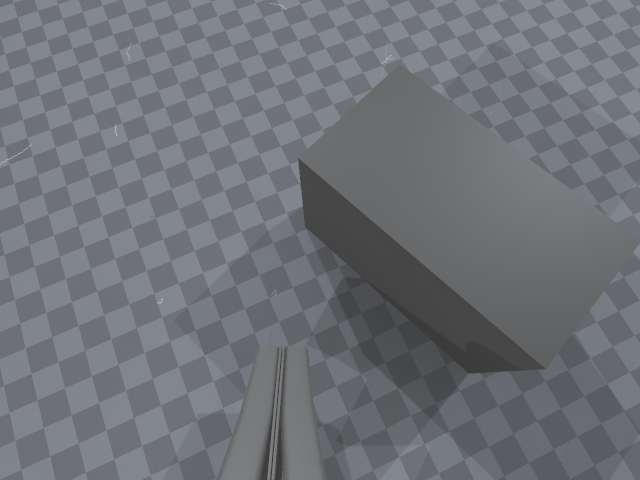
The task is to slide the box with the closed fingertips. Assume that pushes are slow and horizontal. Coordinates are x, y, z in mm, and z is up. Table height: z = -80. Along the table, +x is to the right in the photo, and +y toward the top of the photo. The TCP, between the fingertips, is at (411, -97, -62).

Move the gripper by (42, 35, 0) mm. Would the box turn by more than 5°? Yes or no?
No

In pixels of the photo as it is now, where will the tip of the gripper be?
(429, 242)

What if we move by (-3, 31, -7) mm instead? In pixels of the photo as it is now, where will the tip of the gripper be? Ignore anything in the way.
(279, 263)
